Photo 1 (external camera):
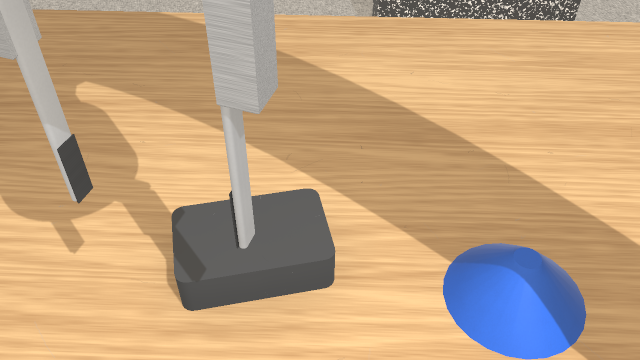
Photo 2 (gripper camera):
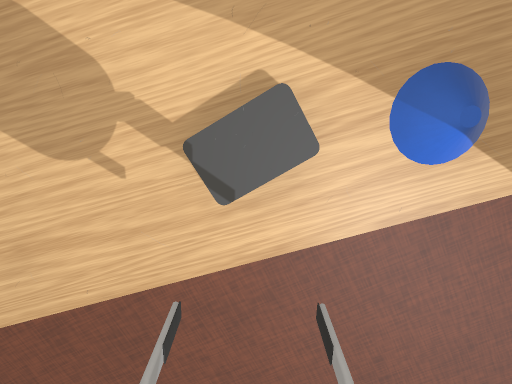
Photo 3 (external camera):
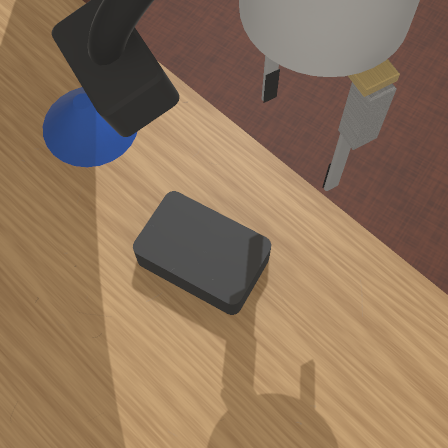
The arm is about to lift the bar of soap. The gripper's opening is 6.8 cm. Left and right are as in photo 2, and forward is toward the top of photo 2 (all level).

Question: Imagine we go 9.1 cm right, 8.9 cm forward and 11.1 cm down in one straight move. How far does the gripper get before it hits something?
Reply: About 13.0 cm
